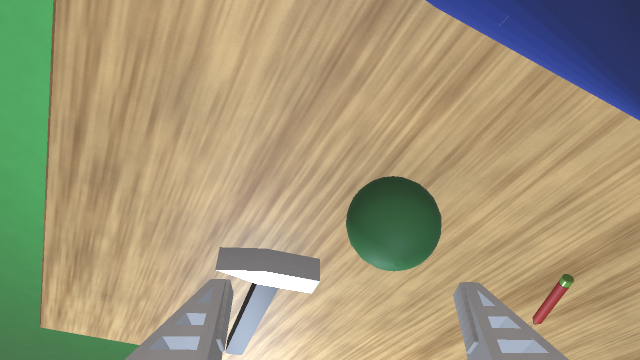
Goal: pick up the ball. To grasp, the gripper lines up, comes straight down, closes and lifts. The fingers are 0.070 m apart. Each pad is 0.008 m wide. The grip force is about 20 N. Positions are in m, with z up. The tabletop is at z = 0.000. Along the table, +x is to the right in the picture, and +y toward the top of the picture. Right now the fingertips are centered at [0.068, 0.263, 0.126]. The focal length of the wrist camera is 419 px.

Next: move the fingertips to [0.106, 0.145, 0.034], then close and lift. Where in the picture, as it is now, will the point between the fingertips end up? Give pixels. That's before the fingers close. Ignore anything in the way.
[389, 252]

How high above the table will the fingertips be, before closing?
0.034 m

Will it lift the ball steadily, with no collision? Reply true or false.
false

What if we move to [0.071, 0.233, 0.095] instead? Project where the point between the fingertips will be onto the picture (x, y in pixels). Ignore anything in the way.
[347, 255]

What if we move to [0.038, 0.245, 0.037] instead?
[276, 141]

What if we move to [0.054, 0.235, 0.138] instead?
[302, 359]
